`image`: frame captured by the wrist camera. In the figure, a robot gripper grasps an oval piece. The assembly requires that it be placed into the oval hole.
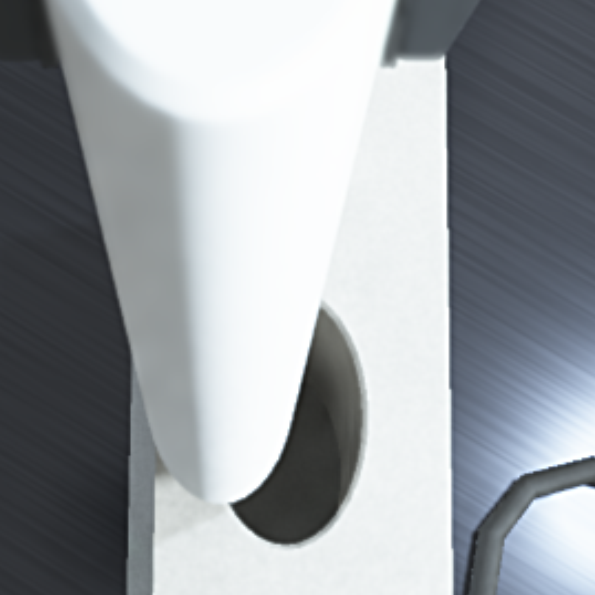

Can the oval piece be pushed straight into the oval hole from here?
No. Shift the oval piece 9 mm right and 4 mm down in the image. Then push it straight in.
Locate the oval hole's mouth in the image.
(285, 416)
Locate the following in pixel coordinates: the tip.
(219, 378)
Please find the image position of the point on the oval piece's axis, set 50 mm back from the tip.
(219, 266)
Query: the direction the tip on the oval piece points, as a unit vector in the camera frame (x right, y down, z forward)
[0.00, 0.16, 0.99]
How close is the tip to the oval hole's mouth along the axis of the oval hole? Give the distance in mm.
Unclear from nearly end-on: roughly 0 to 21 mm. A look from the side would help.
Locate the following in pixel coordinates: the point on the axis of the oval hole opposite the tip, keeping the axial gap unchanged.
(286, 407)
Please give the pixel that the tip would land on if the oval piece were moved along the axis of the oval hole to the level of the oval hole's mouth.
(219, 387)
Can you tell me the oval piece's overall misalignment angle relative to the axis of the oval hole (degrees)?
1°
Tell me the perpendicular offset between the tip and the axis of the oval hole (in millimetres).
10 mm
